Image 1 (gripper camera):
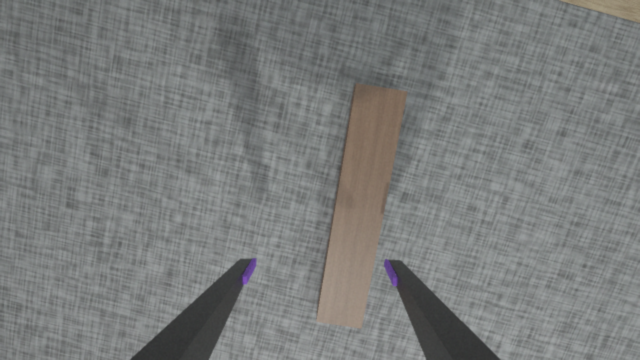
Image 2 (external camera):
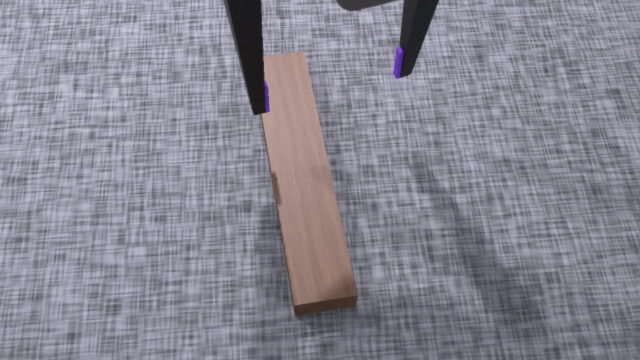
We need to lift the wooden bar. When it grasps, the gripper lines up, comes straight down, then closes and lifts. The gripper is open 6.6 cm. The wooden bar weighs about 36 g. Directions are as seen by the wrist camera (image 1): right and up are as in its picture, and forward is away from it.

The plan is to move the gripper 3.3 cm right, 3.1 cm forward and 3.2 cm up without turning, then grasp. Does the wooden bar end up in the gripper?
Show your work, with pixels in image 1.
Open fingertips: [319, 196] and [425, 197]
Their height above the table: 0.7 cm
Way in: clear.
The fingers overlap it by 0.7 cm from their tips.
Width at the pads: 3.0 cm
Once gripped, the pads press on it about 10° from head-on.
Weight: about 36 g
Center of mass: [357, 211], 0.9 cm horizontally from the middle of where it's gripped
The pads can hold that.
Answer: Yes.
